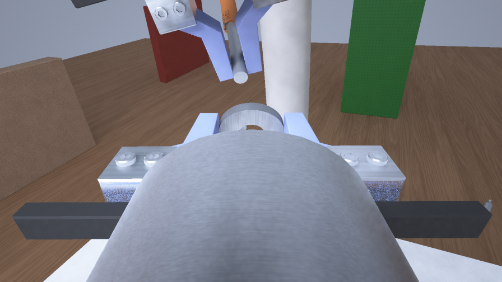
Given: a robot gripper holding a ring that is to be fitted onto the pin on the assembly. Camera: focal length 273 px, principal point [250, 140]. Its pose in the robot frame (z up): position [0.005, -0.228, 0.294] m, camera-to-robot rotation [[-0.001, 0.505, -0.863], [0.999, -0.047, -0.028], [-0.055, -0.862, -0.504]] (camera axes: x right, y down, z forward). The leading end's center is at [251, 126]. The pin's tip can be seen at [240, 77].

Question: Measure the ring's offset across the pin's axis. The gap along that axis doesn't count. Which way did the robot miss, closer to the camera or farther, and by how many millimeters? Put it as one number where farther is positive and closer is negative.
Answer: +1.5 mm
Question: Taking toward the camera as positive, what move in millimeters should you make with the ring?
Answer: 1.5 mm
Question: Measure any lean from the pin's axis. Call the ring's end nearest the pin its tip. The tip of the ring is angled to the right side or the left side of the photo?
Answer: It is angled to the right side.
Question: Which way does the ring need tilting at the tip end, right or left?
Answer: Left
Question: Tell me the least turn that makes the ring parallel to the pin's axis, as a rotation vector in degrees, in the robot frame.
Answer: [2, -1, 7]
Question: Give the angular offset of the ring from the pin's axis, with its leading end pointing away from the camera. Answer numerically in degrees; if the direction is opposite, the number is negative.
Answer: 0
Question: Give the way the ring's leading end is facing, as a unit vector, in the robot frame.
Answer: [-0.94, 0.02, 0.34]
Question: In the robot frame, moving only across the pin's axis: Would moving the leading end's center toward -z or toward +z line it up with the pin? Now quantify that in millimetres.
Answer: +z, 1.3 mm
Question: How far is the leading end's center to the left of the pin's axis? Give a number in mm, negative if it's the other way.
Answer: -1.0
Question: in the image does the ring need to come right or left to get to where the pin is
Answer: left
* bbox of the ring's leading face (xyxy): [219, 102, 283, 145]
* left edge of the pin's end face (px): [233, 78]
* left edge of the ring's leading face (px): [220, 128]
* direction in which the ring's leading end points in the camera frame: [0.00, -0.77, 0.64]
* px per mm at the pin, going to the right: 2.0
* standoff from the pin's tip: 33.6 mm
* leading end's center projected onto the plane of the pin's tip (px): [243, 79]
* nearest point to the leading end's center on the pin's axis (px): [248, 124]
